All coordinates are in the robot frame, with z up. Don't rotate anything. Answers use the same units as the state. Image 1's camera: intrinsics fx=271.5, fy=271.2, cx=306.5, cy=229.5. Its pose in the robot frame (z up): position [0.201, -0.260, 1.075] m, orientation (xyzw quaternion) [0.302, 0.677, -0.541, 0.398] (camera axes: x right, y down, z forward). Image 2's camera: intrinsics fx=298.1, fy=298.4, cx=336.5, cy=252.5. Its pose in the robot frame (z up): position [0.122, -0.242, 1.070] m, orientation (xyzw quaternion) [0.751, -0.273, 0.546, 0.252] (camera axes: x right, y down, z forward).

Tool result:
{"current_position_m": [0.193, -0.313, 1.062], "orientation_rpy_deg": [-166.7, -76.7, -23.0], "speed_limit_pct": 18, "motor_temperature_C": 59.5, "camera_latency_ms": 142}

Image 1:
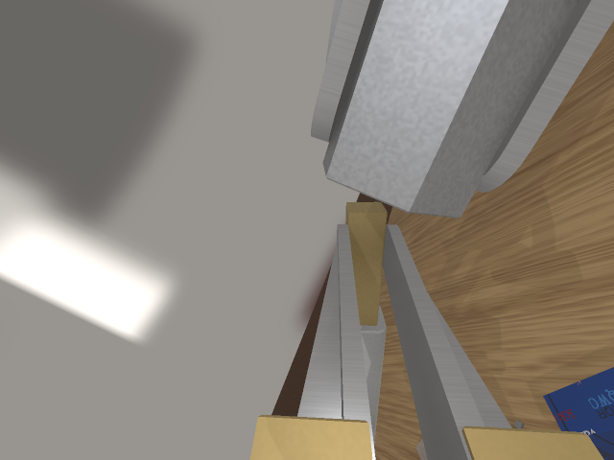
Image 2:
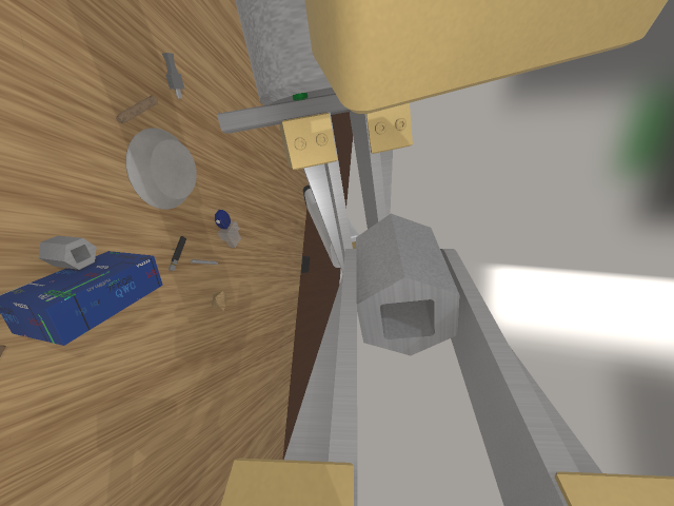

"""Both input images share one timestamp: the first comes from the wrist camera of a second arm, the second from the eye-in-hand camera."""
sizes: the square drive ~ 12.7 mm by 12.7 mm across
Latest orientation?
[-166.7, -76.7, -23.0]
